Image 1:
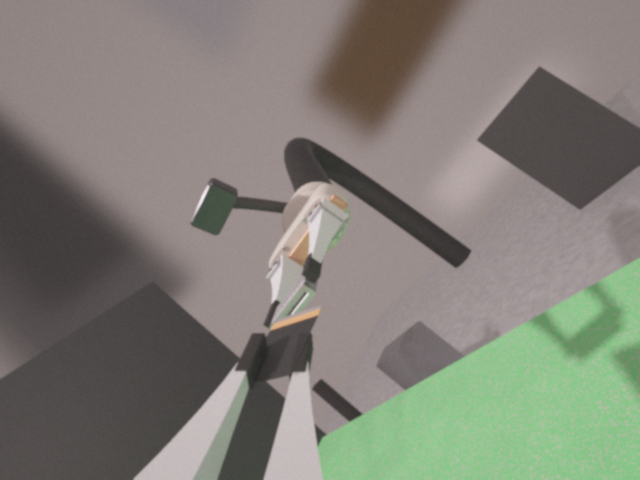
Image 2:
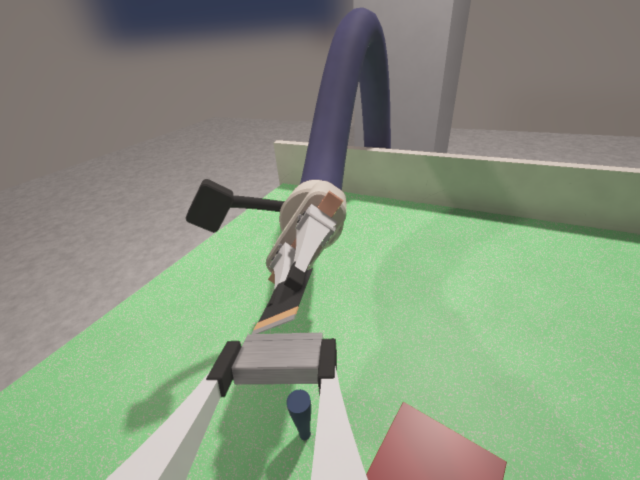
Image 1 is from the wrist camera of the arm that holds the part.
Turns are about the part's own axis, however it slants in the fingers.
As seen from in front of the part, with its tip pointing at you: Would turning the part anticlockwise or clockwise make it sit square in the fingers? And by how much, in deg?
Anticlockwise, 24°
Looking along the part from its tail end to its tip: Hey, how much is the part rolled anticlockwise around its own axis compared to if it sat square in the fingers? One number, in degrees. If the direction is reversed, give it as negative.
+24
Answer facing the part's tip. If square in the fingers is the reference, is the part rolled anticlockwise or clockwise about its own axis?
Clockwise
